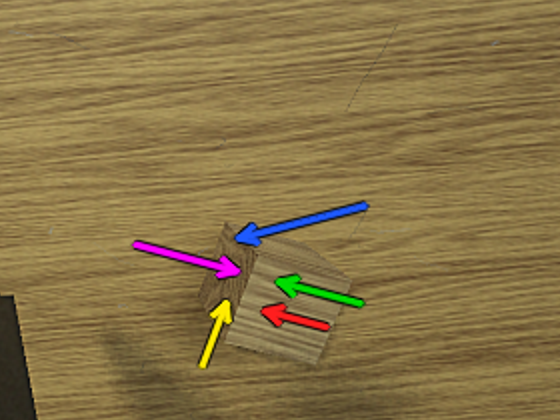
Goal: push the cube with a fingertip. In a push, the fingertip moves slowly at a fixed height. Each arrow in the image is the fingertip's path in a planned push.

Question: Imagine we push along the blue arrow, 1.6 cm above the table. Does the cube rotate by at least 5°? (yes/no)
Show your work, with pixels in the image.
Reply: The push goes from (364, 206) to (239, 238).
In the image, it goes mostly left.
The center of mass is at (267, 288).
The push's line passes above the center of mass.
Pushing left, above the center of mass, turns it counterclockwise.
Answer: yes
